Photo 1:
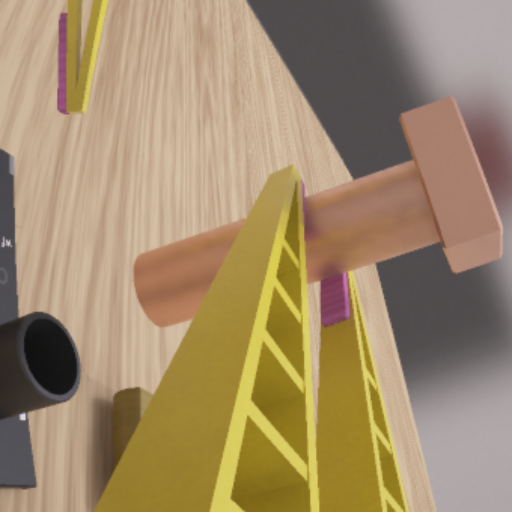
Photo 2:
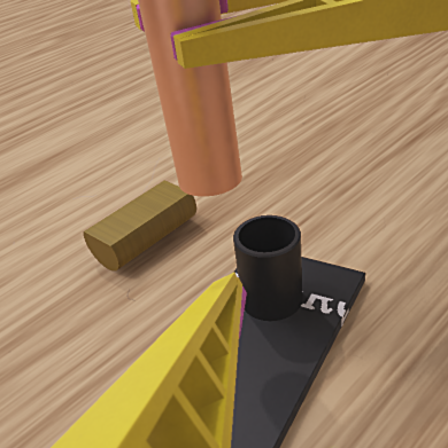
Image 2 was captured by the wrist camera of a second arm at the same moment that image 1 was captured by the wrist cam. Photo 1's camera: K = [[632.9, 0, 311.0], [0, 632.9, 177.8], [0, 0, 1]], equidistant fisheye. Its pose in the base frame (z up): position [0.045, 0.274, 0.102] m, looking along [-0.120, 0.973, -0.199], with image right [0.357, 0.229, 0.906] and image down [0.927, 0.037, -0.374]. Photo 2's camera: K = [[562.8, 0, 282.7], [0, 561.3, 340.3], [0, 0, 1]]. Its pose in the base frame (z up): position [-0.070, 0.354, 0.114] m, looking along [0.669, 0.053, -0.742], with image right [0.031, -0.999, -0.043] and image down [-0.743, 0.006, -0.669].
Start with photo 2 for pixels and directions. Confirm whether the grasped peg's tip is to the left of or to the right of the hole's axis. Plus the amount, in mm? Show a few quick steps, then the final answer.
Tip at (210, 179), hole at (266, 234)
Gap along the axis ≈ 19.2 mm
Pushed straight in, it lands at (221, 247)
Its miss has a component of 46.9 px left
Scale that way ≈ 4.0 px/mm
Offset = 46.9 / 4.0 = 11.7 mm
Final answer: 11.7 mm left

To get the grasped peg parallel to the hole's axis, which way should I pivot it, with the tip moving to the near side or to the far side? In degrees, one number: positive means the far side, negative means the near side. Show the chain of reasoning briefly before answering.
Tip at (210, 179)
30 mm back along its center line: (184, 32)
If it were straight, that would be at (187, 35)
The difference has a component of 3.2 px to the far side
At about 2.0 px/mm, that's 3.2 / 2.0 = 1.6 mm
Its tail end leans asin(1.6 / 30) = 3° that way, so its tip points to the near side
Final answer: 3

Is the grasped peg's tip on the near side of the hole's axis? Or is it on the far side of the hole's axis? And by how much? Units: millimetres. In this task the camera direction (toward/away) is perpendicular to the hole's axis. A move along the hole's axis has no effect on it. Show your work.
Photo 2: tip at (210, 179), hole at (266, 234)
Photo 1: tip at (154, 290), hole at (51, 356)
Let g be the gap along the axis, d the offset away from photo 2's camera, and s the offset to the right in photo 2
s ≈ -11.7 mm
In photo 2 it looks 12.8 mm out along the axis: 0.8 g + 0.6 d + 0.03 s = 12.8
In photo 1 it looks -5.3 mm across the axis (down is positive): 0.99 d + 0.15 s = -5.3
Solving: g = 19.1 mm, d = -3.6 mm
Final answer: 3.6 mm to the near side

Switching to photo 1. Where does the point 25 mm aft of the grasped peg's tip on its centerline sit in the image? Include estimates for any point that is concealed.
(279, 250)

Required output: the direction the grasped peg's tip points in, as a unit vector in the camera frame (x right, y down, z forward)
[-0.93, 0.33, 0.18]

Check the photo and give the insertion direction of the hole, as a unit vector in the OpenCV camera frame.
[-0.91, 0.37, 0.20]

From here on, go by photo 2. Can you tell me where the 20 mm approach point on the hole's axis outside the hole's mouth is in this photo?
(261, 162)

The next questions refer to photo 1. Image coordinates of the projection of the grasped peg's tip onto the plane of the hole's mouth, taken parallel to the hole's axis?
(75, 319)

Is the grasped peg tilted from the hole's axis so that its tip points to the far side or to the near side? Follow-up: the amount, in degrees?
1 degree to the near side

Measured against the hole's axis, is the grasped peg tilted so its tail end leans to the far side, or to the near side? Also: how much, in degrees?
1 degree to the far side
